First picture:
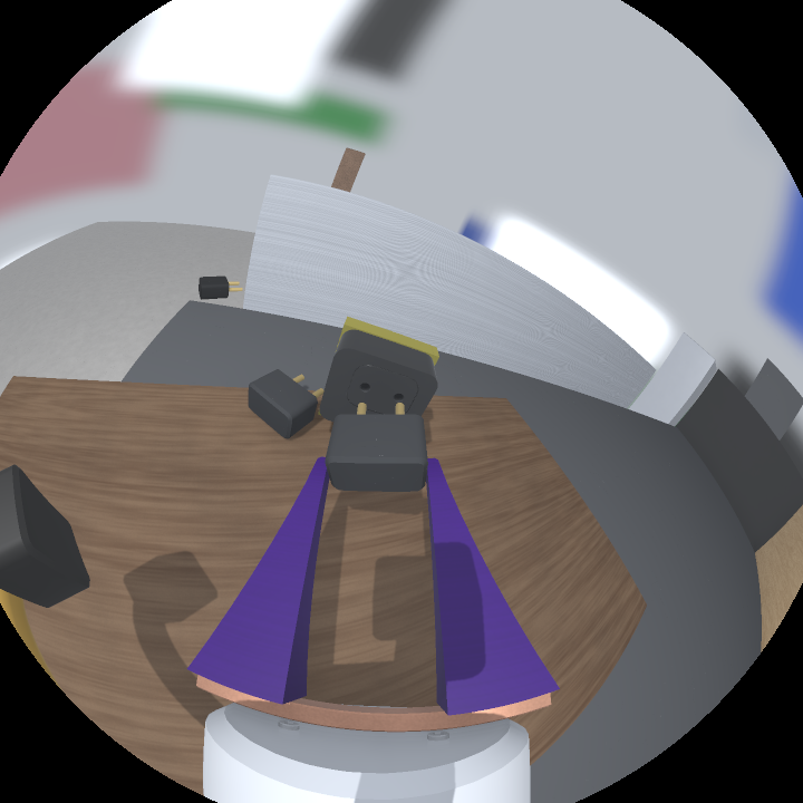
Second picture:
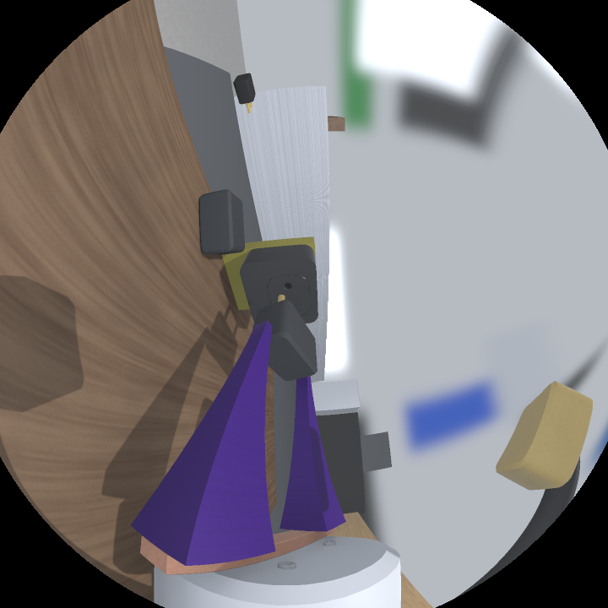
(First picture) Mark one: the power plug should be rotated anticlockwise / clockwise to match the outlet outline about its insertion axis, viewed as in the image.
clockwise
